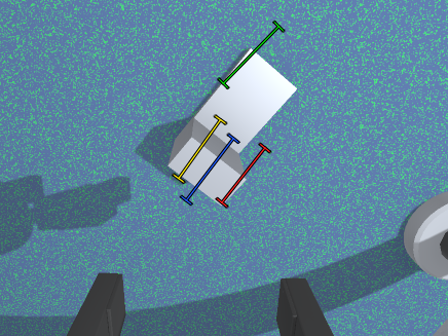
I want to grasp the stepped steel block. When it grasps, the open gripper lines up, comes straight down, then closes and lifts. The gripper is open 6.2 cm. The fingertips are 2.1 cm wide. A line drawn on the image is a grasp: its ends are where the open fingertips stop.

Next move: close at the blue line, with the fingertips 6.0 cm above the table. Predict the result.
It's held firmly, and lifts cleanly.
